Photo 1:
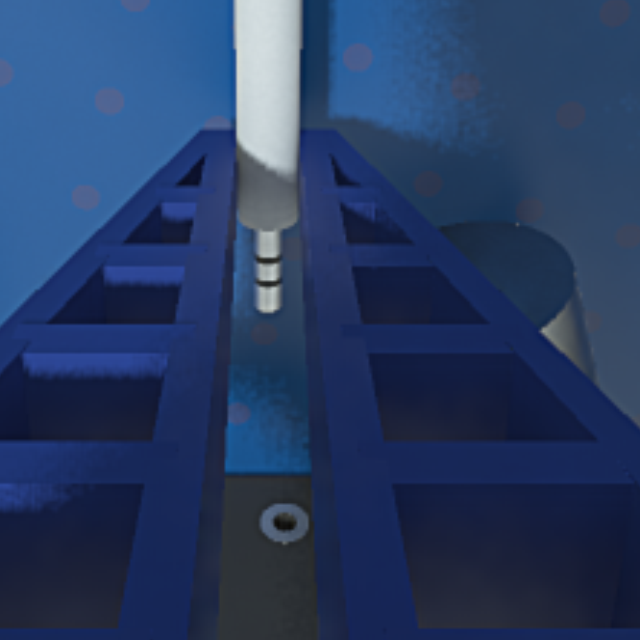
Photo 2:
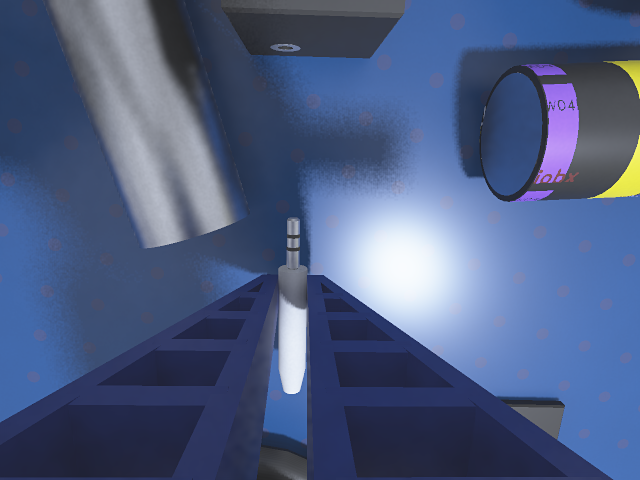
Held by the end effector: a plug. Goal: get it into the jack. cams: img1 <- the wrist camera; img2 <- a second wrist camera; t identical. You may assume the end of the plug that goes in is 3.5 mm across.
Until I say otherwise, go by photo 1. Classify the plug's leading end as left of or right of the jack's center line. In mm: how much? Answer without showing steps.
Left, 2.5 mm
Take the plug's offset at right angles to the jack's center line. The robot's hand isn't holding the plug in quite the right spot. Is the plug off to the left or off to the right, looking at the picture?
It's off to the left.
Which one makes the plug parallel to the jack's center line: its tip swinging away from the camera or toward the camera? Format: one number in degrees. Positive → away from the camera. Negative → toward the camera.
0
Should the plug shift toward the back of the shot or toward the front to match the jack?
Toward the back
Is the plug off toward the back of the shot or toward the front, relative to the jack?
Toward the front
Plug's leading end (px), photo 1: (268,307)
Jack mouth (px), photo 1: (284,522)
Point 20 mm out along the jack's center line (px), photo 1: (285,417)
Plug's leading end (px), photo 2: (293,218)
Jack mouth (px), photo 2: (285,47)
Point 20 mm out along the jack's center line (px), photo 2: (285,130)
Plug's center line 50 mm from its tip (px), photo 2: (291,384)
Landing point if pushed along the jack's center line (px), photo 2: (295,43)
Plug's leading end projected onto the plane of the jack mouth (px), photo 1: (268,547)
